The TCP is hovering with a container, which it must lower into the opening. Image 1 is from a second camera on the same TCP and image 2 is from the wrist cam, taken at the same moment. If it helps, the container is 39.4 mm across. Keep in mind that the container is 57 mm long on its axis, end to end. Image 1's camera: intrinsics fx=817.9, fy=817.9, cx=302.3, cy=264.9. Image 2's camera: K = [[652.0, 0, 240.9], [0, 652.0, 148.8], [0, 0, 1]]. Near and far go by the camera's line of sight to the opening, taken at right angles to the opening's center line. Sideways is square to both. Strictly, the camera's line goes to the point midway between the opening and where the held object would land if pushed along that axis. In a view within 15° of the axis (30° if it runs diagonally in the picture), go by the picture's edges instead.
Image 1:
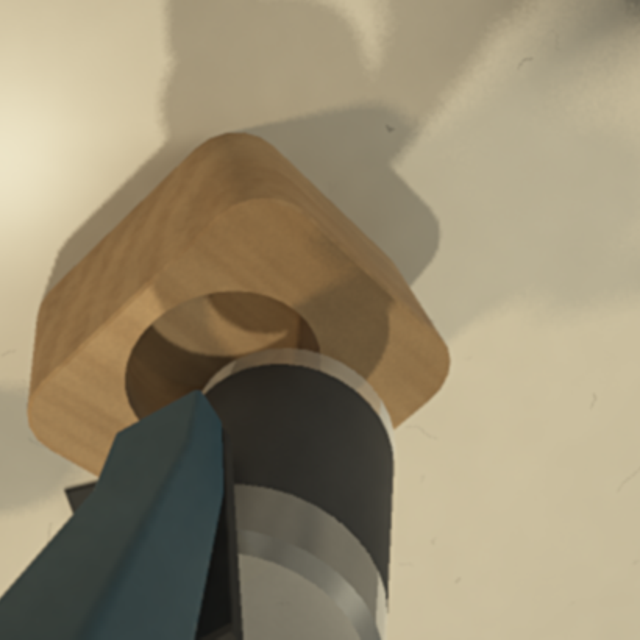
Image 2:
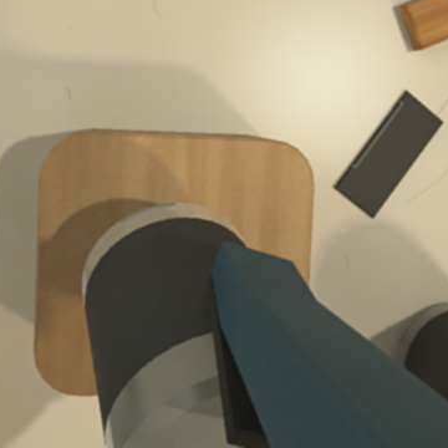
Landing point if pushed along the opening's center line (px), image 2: (159, 255)
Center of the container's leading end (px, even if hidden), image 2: (165, 270)
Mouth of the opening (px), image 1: (225, 375)
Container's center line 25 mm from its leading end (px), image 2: (189, 340)

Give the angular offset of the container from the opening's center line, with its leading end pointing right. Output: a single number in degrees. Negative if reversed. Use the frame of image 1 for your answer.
18
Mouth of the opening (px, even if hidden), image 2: (177, 294)
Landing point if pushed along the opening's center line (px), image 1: (277, 384)

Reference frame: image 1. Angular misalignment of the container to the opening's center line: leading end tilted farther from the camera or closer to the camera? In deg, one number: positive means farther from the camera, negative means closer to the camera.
15

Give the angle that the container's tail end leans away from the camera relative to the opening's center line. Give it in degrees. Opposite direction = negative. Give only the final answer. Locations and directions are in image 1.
-15
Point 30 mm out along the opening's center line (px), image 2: (192, 332)
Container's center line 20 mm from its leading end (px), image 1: (276, 497)

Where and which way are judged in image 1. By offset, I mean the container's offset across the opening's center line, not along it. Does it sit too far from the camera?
Yes.

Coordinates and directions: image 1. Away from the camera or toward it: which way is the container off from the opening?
away
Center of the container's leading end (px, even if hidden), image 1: (293, 435)

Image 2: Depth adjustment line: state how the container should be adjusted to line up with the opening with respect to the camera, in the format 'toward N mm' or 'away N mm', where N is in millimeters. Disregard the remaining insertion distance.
away 11.7 mm

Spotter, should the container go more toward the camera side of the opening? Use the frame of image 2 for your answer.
No
